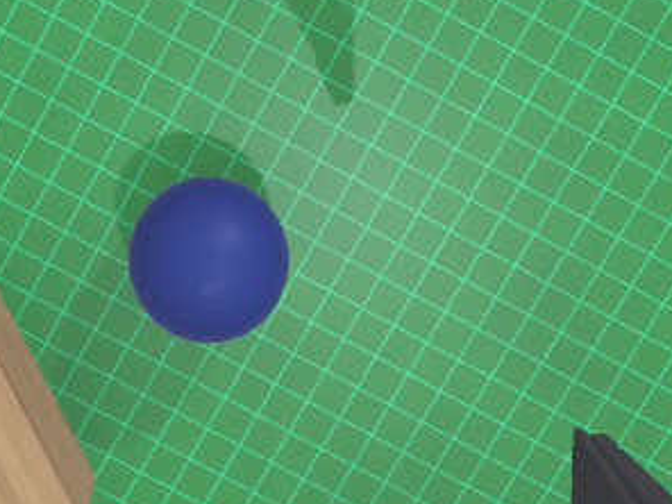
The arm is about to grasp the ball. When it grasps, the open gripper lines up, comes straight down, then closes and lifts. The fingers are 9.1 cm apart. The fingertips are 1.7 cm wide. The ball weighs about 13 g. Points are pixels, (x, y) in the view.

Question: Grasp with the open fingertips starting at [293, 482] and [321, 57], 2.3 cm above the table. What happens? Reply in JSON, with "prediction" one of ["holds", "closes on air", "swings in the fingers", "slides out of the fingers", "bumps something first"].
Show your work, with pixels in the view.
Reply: Way in: clear.
The fingers overlap it by 0.6 cm from their tips.
They meet a corner or a slope.
That's too steep for friction to hold.
Answer: {"prediction": "slides out of the fingers"}
